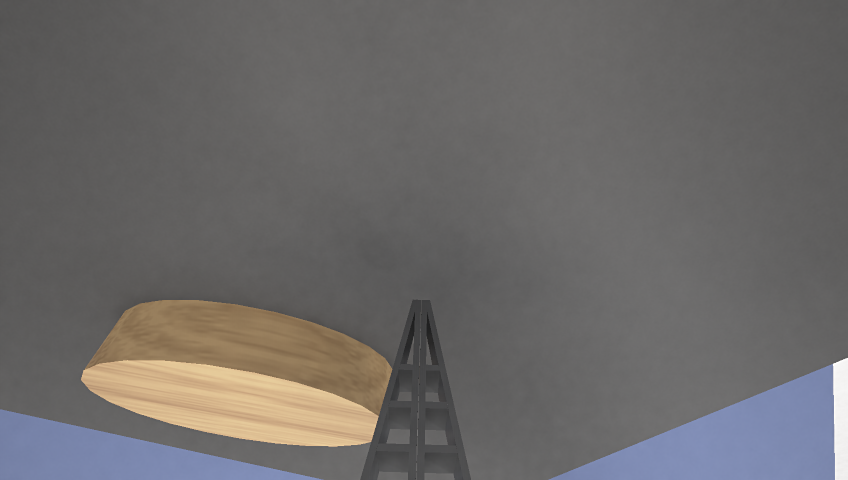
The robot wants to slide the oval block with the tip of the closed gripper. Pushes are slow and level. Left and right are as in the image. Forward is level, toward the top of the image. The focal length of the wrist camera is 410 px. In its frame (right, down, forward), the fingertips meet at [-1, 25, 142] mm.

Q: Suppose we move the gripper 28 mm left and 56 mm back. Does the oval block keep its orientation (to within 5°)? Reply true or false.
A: false

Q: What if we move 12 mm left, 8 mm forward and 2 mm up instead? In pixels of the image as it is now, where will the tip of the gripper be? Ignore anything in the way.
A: [385, 300]

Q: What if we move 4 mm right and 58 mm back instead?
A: [429, 393]

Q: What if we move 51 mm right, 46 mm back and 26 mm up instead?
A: [555, 445]
